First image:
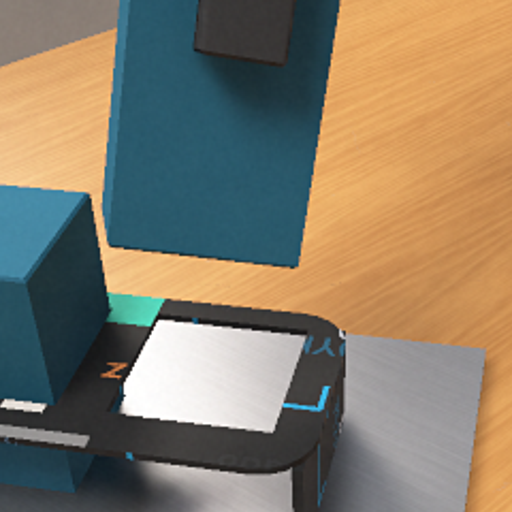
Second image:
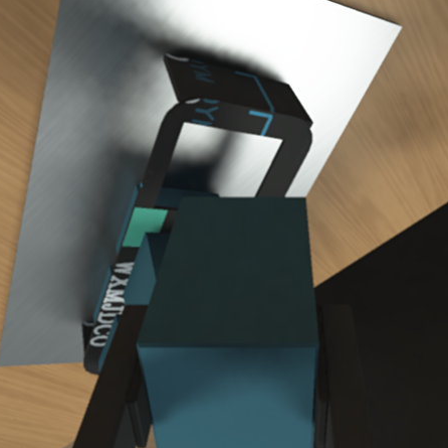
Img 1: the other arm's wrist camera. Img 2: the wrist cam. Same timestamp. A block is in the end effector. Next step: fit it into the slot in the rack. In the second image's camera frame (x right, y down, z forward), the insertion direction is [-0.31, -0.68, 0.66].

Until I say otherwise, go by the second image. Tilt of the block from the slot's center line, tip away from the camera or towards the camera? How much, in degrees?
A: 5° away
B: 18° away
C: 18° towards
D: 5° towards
B
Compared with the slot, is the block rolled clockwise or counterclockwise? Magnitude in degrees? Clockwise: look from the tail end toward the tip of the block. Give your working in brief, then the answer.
Across its tip, its midline runs from (190, 246) to (302, 246)
Matched to the slot, that would run from (192, 228) to (297, 263)
So it's rolled about 22° counterclockwise
Answer: 22° counterclockwise
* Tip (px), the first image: (194, 238)
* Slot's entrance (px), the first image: (211, 369)
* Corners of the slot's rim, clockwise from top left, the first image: (157, 313), (308, 330), (272, 432), (105, 411)
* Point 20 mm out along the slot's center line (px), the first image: (205, 309)
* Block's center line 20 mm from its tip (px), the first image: (204, 157)
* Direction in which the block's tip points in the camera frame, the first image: [-0.16, 0.92, 0.36]
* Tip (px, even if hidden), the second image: (246, 246)
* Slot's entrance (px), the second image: (218, 174)
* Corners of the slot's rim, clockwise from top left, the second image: (184, 122), (285, 140), (246, 217), (153, 208)
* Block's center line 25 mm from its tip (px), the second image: (242, 288)
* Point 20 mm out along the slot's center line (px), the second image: (230, 205)
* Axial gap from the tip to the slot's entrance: 42.1 mm
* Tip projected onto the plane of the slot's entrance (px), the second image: (219, 176)
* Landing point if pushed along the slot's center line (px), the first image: (207, 370)
